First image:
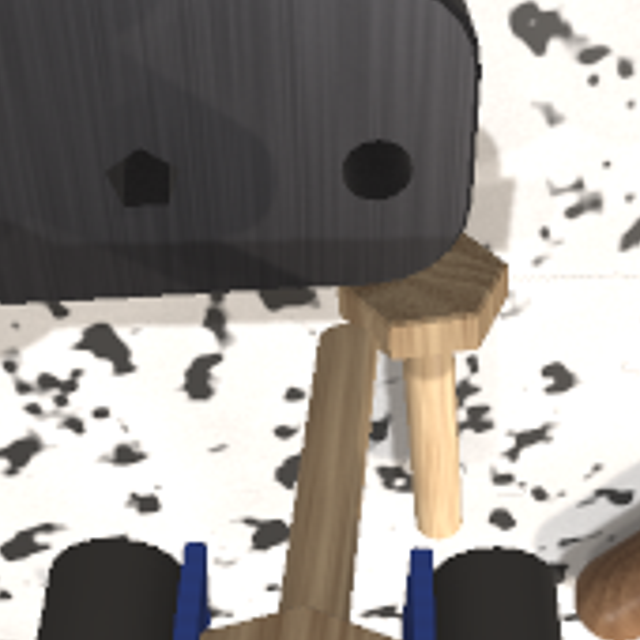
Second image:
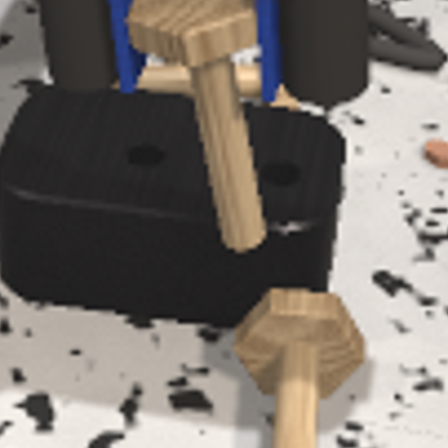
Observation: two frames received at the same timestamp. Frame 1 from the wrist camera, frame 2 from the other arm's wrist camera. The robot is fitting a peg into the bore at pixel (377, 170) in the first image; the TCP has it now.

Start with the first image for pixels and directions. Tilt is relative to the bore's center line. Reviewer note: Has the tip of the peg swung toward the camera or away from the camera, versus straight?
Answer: The tip has swung 4° toward the camera.
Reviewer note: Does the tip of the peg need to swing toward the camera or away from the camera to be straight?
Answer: The tip needs to swing 4° away from the camera.
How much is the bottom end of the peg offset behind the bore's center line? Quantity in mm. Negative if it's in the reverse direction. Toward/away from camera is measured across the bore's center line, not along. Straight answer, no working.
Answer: 21.9
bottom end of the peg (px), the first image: (348, 345)
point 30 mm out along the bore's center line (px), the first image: (414, 353)
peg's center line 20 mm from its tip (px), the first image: (331, 479)
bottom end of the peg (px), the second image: (244, 235)
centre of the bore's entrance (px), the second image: (280, 173)
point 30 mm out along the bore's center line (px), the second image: (293, 29)
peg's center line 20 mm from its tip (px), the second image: (225, 142)
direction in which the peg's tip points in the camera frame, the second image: [0.13, 0.69, 0.71]
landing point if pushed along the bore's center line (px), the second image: (243, 247)
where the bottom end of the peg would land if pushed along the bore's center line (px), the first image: (346, 331)
